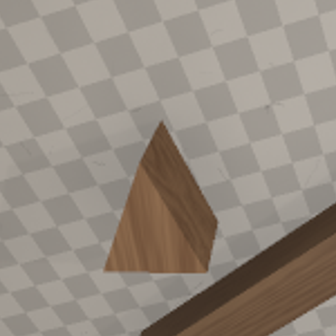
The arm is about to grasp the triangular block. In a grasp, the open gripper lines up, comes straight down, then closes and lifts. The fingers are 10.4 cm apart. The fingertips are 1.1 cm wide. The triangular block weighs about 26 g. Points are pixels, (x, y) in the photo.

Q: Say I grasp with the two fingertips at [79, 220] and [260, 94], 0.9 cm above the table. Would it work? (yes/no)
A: yes
